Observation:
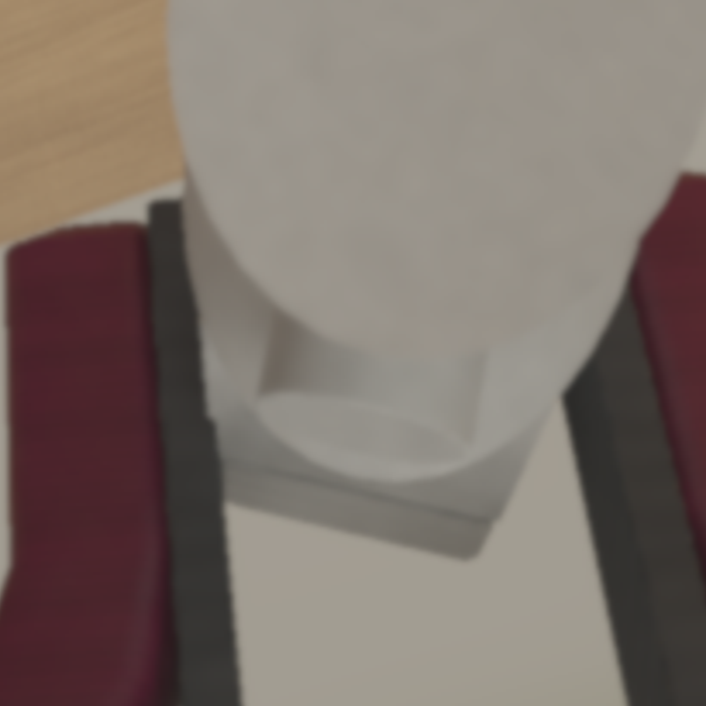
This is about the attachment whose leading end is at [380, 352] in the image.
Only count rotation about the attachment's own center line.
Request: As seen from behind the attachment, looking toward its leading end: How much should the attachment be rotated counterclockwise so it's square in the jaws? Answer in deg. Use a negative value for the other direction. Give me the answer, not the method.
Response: +18
